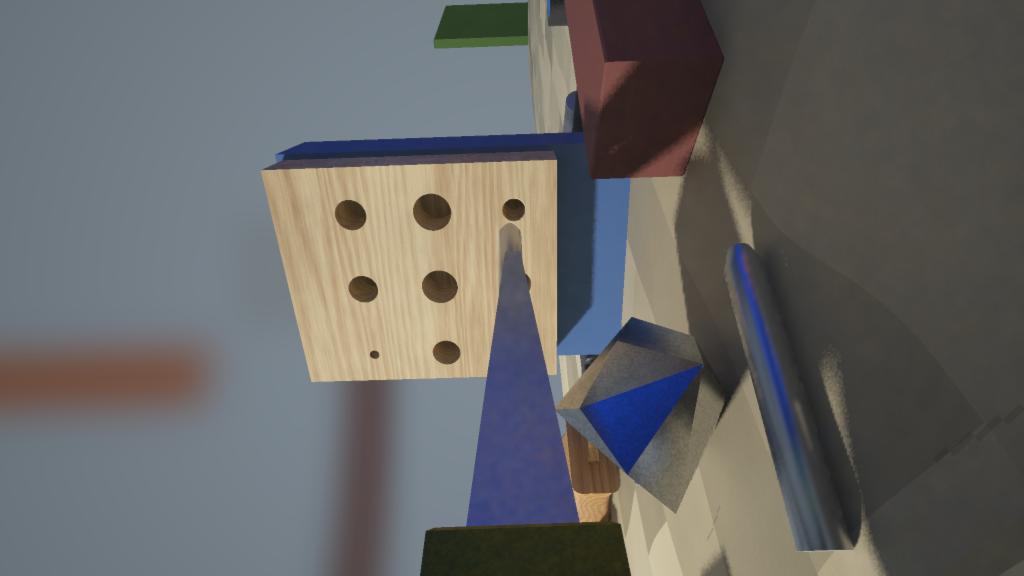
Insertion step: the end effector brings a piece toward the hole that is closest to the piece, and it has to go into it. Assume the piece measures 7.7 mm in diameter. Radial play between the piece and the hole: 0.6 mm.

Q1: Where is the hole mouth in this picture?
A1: [514, 209]

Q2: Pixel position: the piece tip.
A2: [509, 228]

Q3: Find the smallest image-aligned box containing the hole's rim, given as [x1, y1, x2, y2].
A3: [502, 198, 525, 220]

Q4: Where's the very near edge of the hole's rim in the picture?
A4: [513, 198]

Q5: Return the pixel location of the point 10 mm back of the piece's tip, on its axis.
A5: [510, 242]

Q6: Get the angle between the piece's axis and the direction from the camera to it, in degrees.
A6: 28

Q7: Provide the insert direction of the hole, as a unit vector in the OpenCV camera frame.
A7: [0.00, -0.42, 0.91]

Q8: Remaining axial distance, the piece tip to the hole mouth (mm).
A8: 24.3 mm

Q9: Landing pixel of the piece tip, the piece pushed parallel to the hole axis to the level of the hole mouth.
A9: [509, 209]

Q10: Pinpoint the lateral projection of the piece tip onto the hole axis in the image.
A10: [514, 228]

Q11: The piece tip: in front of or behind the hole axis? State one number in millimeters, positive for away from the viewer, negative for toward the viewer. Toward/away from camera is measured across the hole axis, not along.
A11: -0.2

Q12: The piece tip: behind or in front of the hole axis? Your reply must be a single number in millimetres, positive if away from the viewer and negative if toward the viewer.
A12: -0.2

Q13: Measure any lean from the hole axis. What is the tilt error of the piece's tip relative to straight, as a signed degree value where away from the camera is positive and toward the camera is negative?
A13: -10°

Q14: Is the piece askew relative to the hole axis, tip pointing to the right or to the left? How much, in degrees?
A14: 1° left
